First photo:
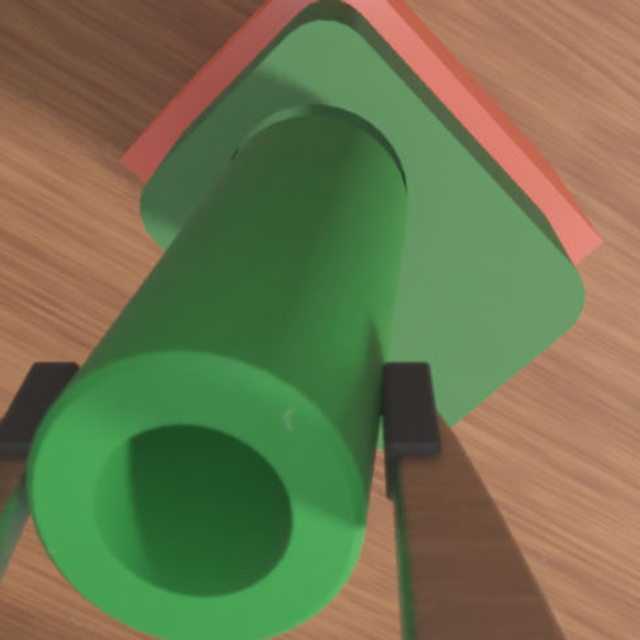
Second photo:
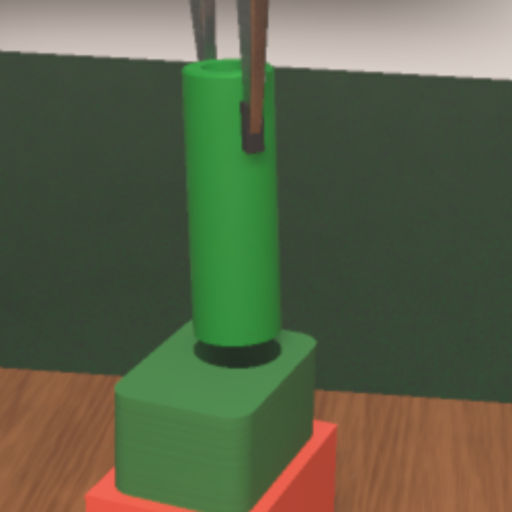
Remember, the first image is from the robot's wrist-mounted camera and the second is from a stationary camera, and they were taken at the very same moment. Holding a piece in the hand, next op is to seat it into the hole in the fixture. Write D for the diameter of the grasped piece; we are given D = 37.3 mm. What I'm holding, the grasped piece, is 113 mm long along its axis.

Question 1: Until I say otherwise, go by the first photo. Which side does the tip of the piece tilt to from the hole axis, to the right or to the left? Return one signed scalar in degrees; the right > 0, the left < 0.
5
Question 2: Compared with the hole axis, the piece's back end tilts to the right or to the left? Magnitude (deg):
5 degrees left
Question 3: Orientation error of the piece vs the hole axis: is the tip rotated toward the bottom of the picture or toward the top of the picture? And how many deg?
1 degree up
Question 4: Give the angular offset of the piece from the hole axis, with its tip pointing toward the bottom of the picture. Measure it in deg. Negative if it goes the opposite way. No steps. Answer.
-1
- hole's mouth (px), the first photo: (315, 197)
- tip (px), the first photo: (314, 209)
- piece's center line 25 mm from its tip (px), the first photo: (298, 249)
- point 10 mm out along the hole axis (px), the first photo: (314, 209)
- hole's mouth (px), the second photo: (237, 349)
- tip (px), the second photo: (237, 330)
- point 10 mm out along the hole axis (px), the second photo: (238, 327)
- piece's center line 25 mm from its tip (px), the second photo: (235, 273)
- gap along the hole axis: 8.9 mm
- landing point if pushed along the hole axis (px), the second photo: (237, 349)
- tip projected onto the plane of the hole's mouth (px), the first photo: (316, 197)
